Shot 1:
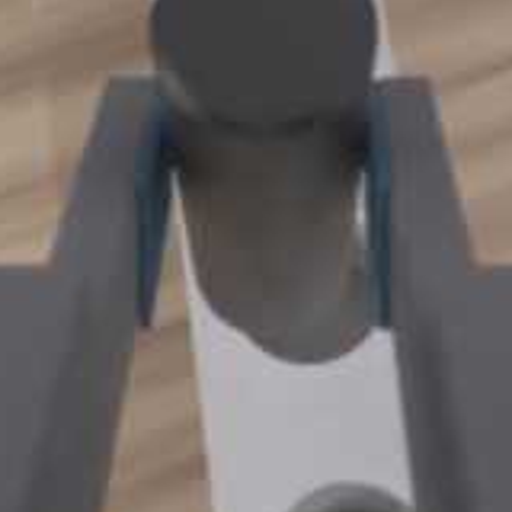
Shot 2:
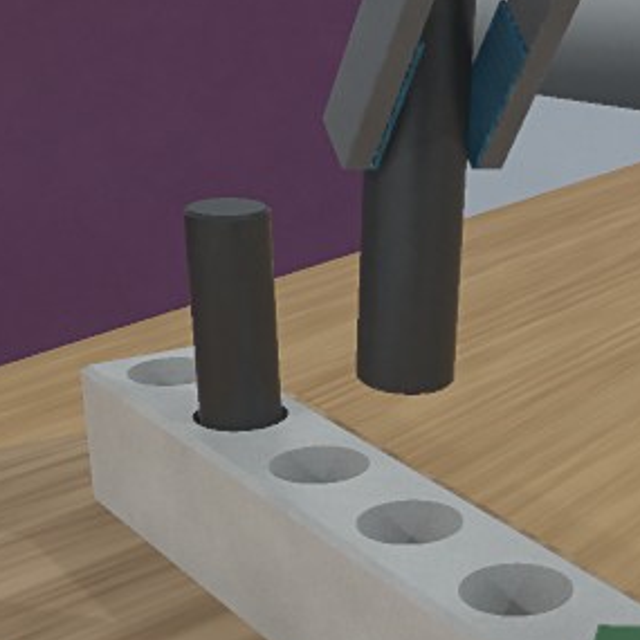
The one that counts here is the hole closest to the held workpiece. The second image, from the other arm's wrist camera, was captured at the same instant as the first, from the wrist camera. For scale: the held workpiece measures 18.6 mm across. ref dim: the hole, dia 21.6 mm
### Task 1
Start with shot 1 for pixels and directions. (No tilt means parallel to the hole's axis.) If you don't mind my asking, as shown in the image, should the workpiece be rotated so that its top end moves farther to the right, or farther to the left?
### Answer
Its top end should move 4° farther to the left.
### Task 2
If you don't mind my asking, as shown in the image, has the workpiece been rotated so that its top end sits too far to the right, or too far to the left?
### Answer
Its top end sits 4° too far to the right.
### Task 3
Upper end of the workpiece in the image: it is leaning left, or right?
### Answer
right
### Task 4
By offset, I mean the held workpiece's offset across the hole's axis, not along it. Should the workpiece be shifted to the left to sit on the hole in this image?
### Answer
No
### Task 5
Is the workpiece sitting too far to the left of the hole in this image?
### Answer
Yes
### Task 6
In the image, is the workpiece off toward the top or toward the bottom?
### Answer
Bottom
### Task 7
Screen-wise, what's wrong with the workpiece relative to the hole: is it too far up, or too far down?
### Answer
It's too far down on the screen.
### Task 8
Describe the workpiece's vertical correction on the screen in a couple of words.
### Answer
Move it up
